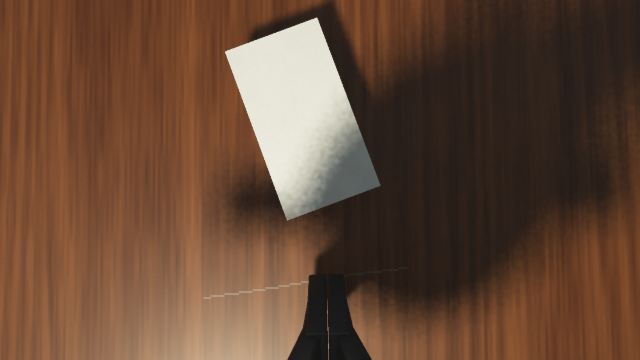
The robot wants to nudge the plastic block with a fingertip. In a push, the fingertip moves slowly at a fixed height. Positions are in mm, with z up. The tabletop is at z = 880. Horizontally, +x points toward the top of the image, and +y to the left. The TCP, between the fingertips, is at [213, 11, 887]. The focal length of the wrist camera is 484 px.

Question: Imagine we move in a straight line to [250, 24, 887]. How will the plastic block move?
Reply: It slides, and turns clockwise by about 15° (seen from above).
